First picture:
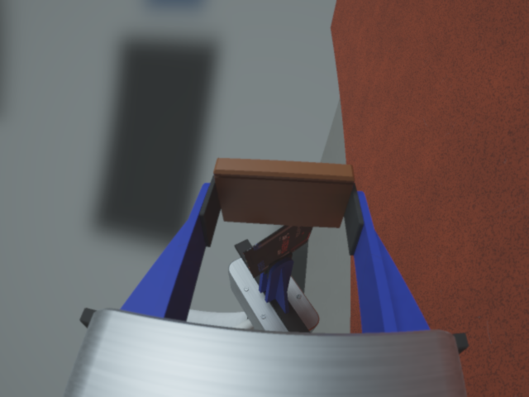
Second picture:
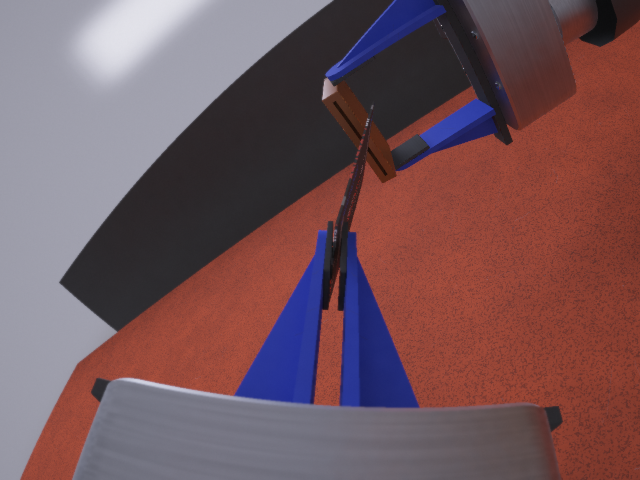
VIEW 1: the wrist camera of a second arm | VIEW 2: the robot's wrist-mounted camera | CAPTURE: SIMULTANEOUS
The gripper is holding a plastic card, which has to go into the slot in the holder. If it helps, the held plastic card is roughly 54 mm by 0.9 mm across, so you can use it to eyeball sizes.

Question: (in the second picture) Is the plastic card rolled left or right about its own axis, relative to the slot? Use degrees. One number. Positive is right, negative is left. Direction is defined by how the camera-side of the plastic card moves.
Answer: 39
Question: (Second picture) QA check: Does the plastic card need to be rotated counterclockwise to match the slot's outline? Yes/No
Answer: Yes
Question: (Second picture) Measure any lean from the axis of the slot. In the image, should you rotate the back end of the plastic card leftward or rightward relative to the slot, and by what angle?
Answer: Rightward, 14°
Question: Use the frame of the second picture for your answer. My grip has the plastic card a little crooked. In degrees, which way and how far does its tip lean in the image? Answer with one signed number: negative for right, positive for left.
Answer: -14°
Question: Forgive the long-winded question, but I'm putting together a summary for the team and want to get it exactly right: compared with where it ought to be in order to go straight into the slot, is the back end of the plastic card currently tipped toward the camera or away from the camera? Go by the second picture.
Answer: Away
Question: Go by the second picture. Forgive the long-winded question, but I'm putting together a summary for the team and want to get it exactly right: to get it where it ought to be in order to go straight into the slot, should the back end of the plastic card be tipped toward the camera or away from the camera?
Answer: Toward
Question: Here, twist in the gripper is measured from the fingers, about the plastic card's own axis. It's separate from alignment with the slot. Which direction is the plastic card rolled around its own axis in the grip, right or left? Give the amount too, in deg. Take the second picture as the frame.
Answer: 2 deg right
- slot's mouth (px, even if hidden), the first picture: (282, 217)
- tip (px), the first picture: (284, 226)
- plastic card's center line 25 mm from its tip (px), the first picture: (283, 238)
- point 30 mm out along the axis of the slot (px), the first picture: (280, 245)
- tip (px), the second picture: (367, 143)
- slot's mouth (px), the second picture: (362, 140)
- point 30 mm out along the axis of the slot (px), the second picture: (365, 168)
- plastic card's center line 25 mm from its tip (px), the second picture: (359, 171)
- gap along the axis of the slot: 4.2 mm
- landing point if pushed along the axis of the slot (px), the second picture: (367, 140)
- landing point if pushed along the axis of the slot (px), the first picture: (284, 221)
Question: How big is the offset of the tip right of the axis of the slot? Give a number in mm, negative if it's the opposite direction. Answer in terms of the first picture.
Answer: 1.5
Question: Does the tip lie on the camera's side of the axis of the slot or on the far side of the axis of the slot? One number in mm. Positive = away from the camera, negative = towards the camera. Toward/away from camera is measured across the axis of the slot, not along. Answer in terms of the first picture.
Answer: -2.5
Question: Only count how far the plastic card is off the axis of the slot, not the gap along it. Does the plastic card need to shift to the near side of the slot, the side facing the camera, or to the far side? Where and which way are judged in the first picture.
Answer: far
